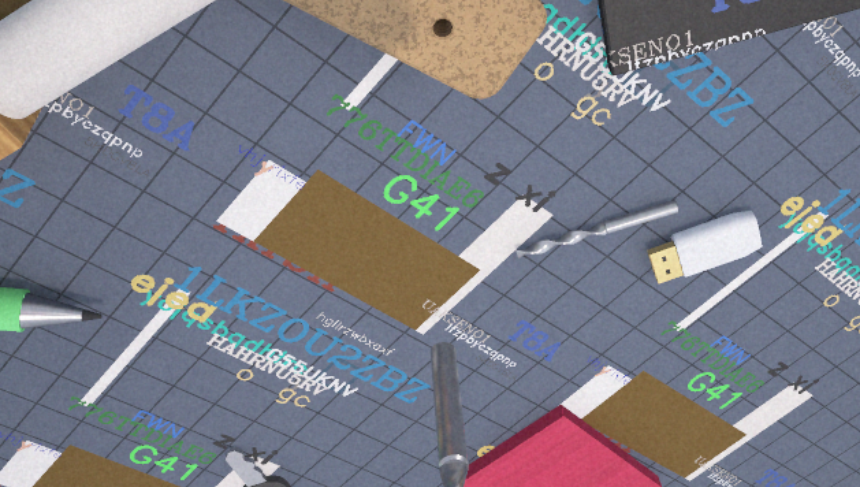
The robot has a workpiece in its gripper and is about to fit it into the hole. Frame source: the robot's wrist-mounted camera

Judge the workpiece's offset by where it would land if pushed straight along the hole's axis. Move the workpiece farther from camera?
No
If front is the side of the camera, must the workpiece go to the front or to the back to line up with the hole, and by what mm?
To the front, 19.2 mm.
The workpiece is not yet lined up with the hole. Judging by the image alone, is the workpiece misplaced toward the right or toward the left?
Toward the left
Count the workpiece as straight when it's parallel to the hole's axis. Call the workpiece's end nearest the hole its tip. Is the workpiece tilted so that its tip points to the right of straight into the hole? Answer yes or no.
yes
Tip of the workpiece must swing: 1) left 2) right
1
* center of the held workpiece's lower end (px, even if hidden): (442, 349)
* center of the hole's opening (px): (442, 28)
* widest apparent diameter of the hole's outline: 20 px
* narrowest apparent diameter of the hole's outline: 18 px
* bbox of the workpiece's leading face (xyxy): [432, 342, 453, 356]
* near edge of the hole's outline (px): (441, 19)
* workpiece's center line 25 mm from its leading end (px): (454, 470)
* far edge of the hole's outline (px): (444, 37)
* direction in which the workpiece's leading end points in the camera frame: [-0.08, -0.58, 0.81]
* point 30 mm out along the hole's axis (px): (458, 91)
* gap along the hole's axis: 82.0 mm
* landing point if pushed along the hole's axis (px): (407, 109)
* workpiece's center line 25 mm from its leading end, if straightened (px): (460, 471)
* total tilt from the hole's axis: 2.2°
